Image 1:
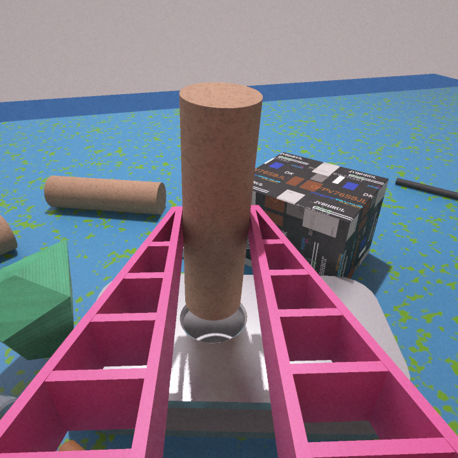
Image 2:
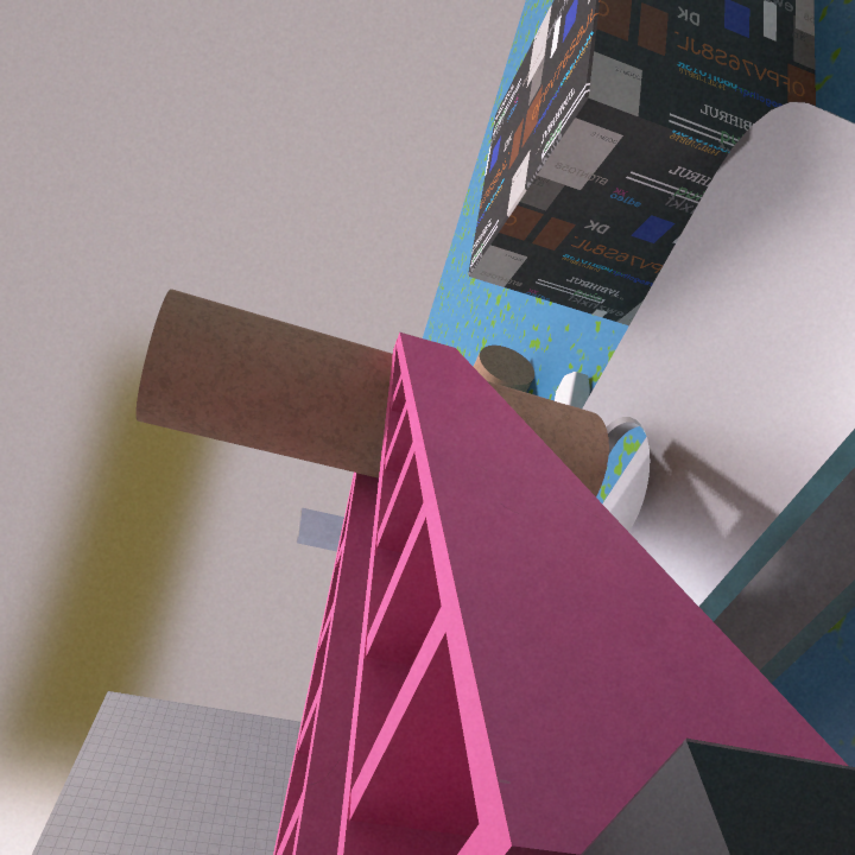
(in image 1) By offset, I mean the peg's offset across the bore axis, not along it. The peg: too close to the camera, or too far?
Too far

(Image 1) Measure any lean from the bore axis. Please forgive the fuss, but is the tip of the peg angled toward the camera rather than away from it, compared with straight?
No

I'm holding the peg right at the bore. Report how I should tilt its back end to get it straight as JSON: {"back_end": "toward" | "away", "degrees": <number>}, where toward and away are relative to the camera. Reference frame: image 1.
{"back_end": "away", "degrees": 3.8}

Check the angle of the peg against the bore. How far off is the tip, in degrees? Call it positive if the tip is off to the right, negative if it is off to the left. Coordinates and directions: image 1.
-2.7°
